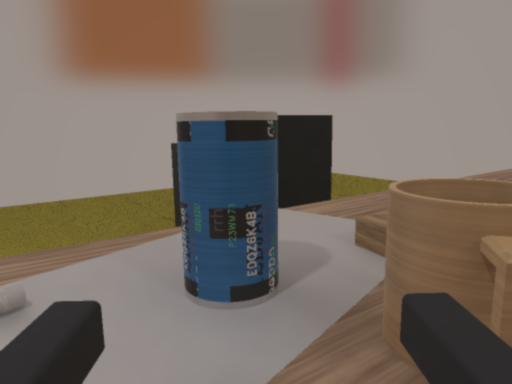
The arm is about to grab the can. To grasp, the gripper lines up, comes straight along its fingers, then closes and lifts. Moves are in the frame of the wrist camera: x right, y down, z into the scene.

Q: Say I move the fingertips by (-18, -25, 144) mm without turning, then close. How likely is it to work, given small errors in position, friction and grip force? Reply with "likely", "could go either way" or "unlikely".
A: could go either way

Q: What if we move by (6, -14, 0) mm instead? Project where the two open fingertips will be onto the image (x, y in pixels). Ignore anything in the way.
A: (125, 275) and (421, 269)

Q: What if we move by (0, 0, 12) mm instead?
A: (119, 311) and (384, 305)
